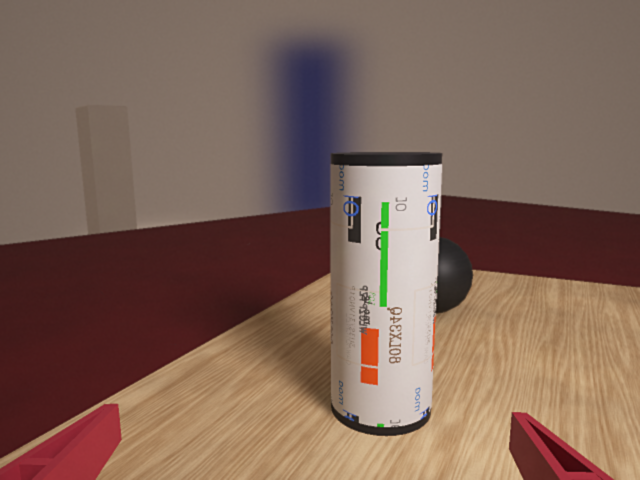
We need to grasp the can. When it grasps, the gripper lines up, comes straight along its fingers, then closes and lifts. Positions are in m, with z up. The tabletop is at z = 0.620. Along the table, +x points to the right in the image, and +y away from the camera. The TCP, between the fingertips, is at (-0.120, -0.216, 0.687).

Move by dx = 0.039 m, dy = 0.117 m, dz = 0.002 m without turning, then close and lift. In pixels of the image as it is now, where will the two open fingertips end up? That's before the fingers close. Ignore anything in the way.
(290, 285) and (498, 287)

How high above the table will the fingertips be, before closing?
0.069 m

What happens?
It's held firmly, and lifts cleanly.

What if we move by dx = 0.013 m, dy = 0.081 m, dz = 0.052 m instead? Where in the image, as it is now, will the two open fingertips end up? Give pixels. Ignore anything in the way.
(220, 195) and (474, 195)

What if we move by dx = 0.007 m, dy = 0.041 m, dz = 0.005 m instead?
(185, 343) and (485, 348)

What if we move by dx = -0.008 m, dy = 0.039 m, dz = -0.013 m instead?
(145, 392) and (441, 398)
